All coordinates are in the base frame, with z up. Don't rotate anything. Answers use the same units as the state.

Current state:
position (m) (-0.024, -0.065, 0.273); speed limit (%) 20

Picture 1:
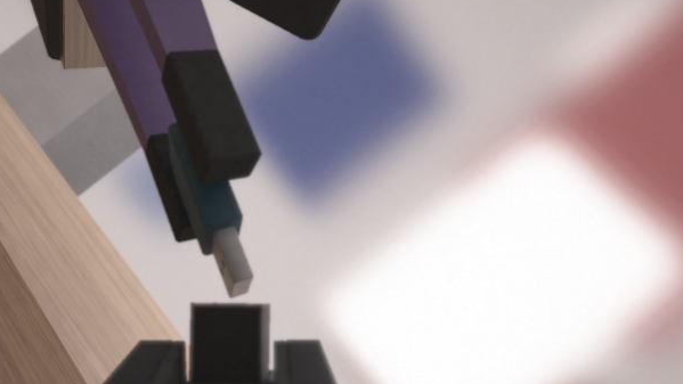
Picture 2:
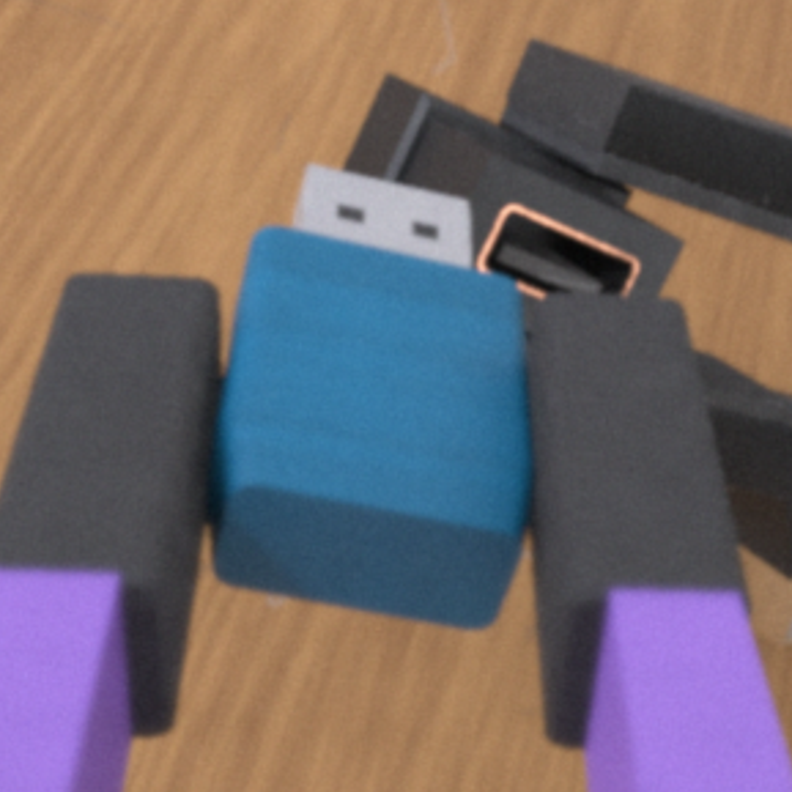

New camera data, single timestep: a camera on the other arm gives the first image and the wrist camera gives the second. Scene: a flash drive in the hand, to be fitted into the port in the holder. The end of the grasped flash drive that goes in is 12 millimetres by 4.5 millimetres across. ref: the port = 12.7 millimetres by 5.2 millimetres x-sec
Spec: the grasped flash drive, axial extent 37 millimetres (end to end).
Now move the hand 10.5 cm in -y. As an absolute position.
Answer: (-0.024, -0.170, 0.273)
